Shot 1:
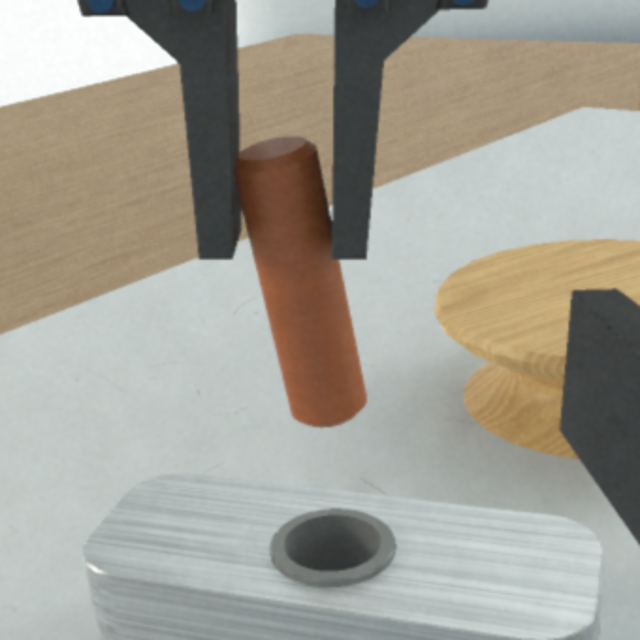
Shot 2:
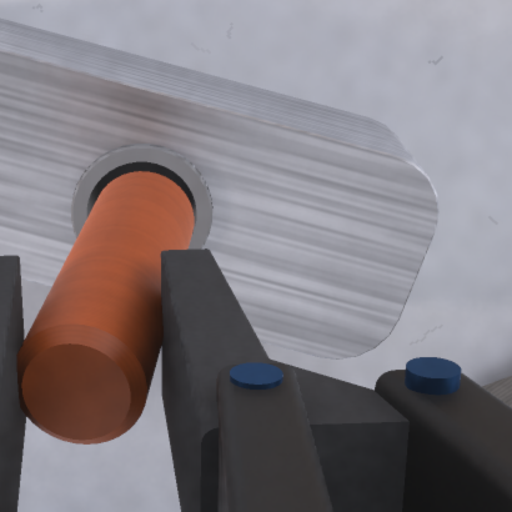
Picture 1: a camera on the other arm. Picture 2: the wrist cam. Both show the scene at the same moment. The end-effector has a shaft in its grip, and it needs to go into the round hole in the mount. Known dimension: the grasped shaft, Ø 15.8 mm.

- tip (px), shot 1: (330, 411)
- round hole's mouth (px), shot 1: (332, 542)
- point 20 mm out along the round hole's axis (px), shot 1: (325, 458)
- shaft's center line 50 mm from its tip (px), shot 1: (278, 178)
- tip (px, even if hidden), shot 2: (145, 215)
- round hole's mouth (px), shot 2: (141, 215)
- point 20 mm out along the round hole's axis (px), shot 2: (138, 253)
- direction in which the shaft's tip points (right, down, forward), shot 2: [0.20, -0.44, 0.88]
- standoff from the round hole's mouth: 26.0 mm
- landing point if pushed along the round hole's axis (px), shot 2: (148, 170)
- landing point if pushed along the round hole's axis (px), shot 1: (338, 518)

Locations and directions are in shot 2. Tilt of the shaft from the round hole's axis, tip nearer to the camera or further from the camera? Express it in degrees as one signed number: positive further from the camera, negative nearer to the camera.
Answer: -3

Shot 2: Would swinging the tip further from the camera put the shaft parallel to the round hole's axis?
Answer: yes

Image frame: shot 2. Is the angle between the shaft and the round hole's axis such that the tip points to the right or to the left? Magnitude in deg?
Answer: right, 7°

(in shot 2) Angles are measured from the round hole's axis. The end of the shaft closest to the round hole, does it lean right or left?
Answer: It leans right.

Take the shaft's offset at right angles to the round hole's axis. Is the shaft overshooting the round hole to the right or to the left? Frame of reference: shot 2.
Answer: right

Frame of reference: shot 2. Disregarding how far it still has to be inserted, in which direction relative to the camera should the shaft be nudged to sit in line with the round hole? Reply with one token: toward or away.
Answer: away

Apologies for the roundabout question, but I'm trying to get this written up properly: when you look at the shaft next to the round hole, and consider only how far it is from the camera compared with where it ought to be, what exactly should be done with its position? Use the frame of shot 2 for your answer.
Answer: Move it farther from the camera

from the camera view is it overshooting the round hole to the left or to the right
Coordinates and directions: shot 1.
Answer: to the right
